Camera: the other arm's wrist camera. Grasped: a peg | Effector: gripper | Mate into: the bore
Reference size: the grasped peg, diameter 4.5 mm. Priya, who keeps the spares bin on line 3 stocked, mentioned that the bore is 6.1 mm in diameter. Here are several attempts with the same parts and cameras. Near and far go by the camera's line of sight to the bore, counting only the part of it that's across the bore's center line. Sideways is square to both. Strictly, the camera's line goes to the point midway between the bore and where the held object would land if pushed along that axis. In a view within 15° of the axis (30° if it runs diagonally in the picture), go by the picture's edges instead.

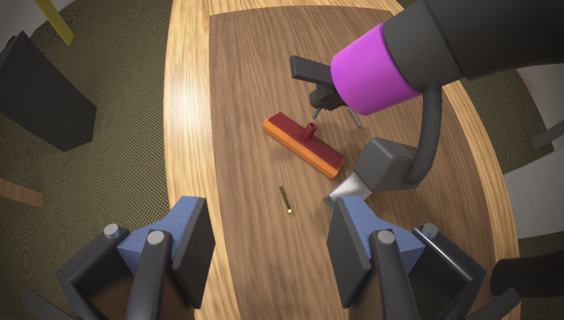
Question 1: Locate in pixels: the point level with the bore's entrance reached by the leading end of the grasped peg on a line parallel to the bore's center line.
(309, 125)
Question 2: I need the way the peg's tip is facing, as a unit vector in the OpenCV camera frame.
[-0.37, 0.70, 0.61]

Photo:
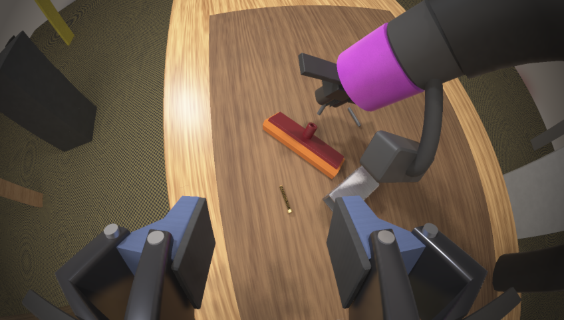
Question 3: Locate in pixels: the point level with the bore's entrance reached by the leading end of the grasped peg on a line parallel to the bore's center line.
(313, 122)
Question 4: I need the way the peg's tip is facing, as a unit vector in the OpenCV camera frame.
[-0.39, 0.67, 0.63]

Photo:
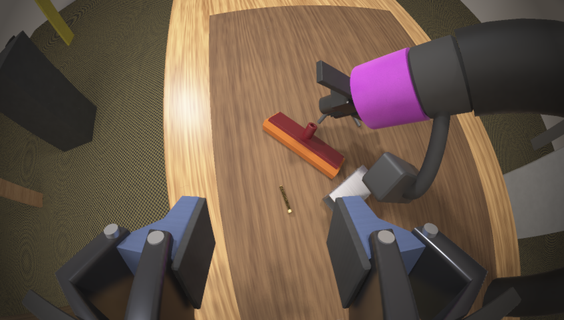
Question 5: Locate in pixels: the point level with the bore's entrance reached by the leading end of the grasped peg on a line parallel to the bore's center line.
(316, 126)
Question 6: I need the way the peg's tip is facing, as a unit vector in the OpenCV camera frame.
[-0.52, 0.62, 0.59]

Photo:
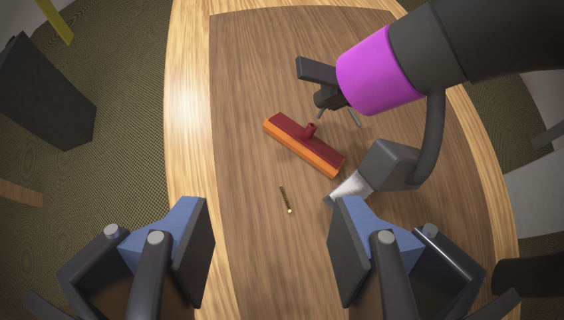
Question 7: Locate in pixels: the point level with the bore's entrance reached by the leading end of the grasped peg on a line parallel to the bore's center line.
(313, 125)
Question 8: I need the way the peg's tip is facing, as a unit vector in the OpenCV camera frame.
[-0.35, 0.69, 0.63]

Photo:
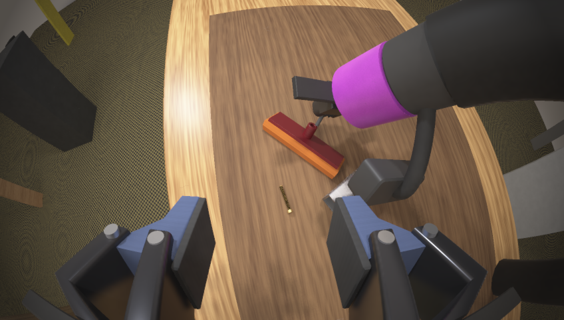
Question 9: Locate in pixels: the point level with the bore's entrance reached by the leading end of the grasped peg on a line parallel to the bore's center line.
(316, 126)
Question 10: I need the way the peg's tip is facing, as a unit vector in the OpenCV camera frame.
[-0.40, 0.76, 0.51]

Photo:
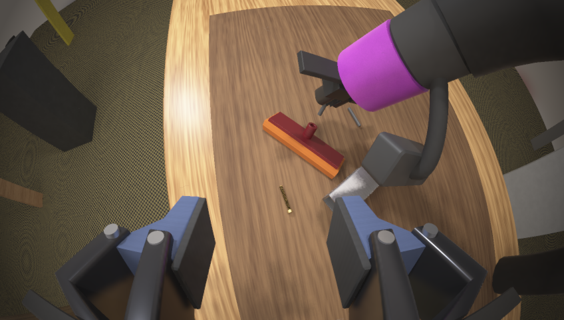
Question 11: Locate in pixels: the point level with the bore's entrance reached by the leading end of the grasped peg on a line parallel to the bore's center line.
(313, 125)
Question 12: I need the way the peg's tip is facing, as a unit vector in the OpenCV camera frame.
[-0.35, 0.69, 0.63]

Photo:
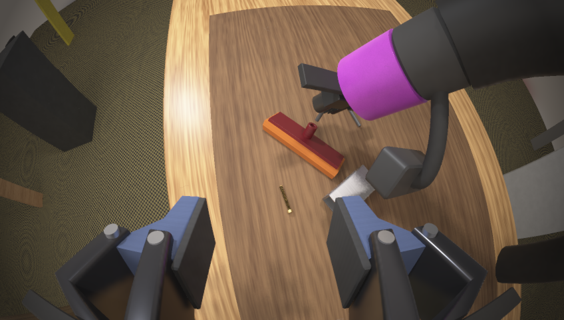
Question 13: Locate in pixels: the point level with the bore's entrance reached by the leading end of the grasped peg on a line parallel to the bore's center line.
(313, 126)
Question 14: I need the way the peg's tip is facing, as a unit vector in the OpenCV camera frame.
[-0.33, 0.59, 0.74]

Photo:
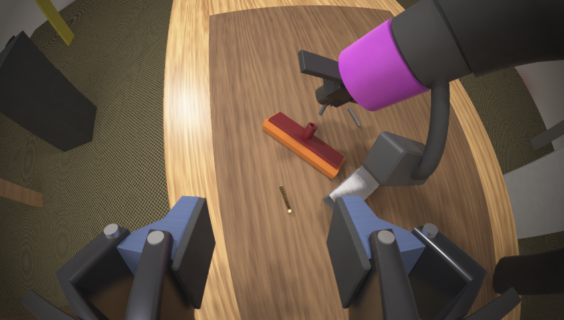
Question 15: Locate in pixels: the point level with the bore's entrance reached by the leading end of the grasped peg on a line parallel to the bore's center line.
(313, 125)
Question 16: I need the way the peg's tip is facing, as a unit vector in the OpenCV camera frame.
[-0.35, 0.69, 0.64]
